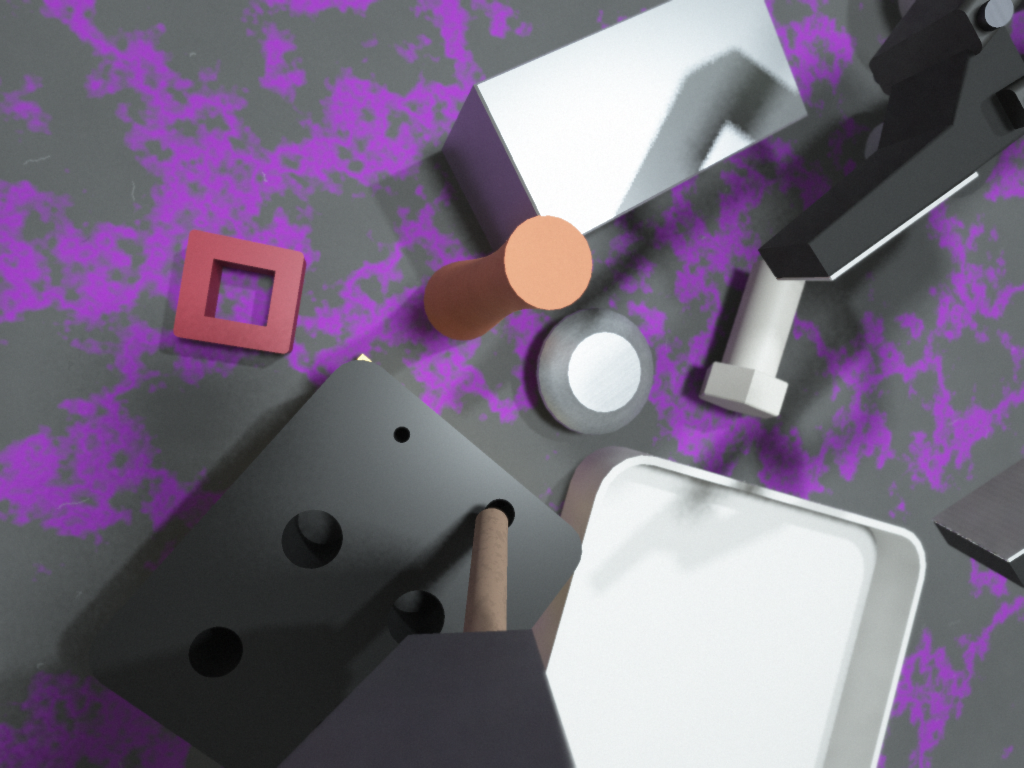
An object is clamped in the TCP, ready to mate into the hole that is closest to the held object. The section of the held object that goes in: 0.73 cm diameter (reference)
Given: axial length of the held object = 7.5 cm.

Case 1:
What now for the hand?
Tilt the object's back end 11° right and 21° up in the image, pivoting on its tip. Shift the object 2.6 mm right. Then push it straight in.
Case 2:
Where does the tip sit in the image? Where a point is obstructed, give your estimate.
x=491, y=520
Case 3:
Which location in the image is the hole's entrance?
x=499, y=514
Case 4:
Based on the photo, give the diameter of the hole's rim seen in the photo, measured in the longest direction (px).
33
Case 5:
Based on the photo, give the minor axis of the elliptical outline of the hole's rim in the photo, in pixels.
31
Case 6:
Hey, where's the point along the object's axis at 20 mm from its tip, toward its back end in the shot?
x=488, y=579
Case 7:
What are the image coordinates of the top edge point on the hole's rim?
x=499, y=498
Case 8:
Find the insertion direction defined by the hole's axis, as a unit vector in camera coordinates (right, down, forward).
[-0.20, 0.04, 0.98]
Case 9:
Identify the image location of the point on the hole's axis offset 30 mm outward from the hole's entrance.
x=530, y=548
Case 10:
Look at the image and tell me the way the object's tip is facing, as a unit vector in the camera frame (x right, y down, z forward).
[0.01, -0.33, 0.94]
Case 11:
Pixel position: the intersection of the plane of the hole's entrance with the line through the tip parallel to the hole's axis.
x=488, y=516
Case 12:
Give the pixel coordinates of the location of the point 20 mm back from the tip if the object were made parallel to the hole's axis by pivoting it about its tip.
x=510, y=542
